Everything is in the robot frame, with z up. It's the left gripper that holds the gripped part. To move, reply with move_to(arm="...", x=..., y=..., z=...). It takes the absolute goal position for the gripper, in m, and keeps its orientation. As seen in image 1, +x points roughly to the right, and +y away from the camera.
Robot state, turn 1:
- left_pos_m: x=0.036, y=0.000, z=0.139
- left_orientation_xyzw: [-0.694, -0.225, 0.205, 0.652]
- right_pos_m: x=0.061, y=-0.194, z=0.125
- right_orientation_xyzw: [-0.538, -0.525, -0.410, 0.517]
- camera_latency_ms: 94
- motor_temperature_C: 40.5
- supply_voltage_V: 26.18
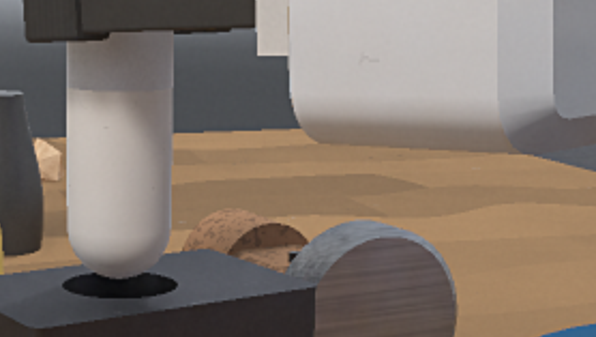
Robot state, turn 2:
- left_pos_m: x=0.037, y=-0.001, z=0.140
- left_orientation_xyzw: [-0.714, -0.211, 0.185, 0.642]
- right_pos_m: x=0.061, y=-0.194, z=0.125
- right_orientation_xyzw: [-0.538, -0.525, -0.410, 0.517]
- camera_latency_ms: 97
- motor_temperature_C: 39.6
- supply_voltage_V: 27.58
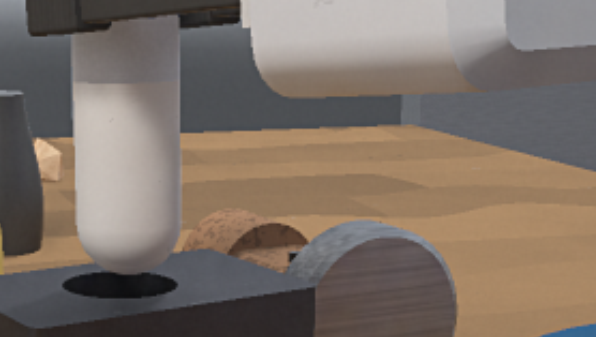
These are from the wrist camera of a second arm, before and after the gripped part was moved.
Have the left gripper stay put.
move_to(arm="left", x=0.037, y=-0.001, z=0.140)
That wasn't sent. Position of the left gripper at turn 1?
x=0.036, y=0.000, z=0.139
